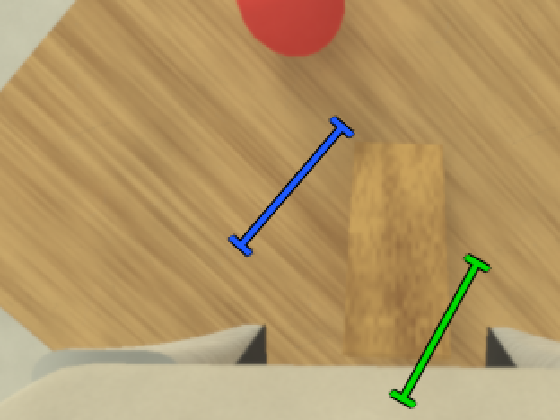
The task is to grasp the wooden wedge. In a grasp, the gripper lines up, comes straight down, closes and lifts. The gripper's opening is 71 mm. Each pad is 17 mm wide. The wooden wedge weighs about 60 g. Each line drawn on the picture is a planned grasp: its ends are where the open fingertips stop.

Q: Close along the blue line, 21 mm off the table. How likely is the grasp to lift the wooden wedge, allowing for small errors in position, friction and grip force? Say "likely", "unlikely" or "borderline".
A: unlikely
